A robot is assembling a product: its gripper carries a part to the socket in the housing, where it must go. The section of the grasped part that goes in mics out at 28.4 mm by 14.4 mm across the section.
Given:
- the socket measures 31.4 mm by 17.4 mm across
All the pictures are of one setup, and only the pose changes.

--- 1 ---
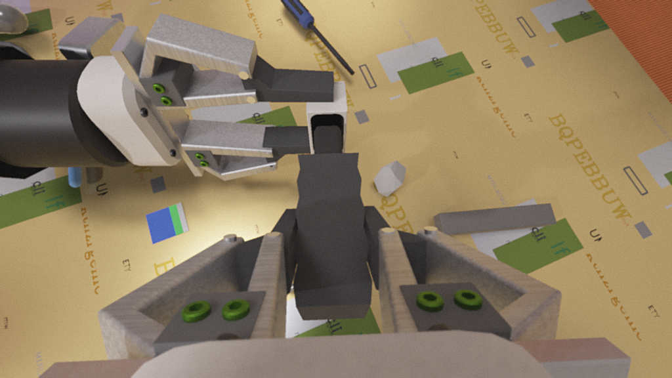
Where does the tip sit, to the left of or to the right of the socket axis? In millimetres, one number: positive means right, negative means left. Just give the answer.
0.0
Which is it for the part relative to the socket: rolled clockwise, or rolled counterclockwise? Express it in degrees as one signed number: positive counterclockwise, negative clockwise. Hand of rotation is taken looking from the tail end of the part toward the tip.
0.0
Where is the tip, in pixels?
(327, 141)

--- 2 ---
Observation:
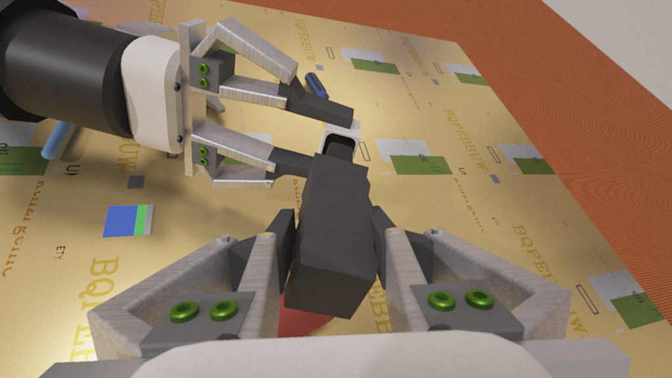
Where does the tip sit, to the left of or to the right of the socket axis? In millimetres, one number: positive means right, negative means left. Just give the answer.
-0.2
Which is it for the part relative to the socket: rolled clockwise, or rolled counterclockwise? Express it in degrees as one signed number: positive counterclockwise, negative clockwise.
-2.5
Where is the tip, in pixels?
(335, 161)

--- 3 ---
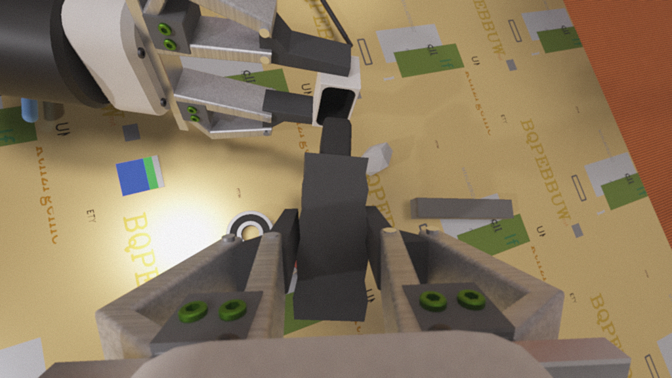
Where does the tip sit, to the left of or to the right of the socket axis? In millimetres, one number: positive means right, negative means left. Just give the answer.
0.1
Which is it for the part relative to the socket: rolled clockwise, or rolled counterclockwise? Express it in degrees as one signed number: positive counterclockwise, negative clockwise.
3.8
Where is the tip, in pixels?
(335, 130)

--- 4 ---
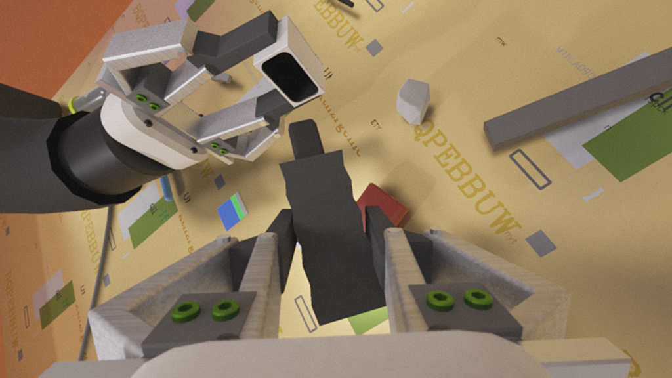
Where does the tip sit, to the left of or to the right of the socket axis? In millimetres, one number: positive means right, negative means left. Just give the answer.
5.6
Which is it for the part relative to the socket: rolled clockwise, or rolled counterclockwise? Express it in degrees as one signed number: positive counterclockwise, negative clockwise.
-28.9
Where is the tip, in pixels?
(302, 133)

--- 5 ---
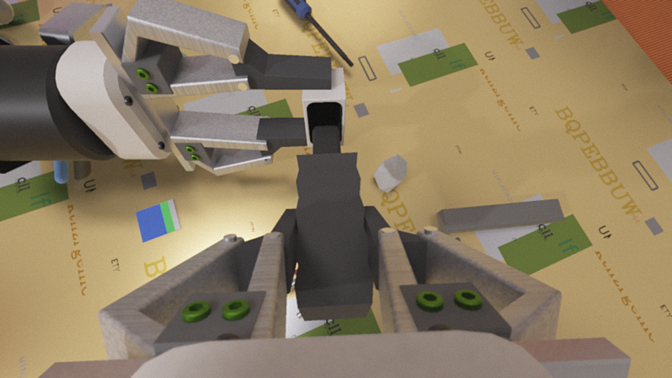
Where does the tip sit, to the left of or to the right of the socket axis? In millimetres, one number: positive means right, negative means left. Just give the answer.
0.2
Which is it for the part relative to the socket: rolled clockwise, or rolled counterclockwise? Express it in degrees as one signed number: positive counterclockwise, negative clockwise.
0.0
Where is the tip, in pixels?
(326, 141)
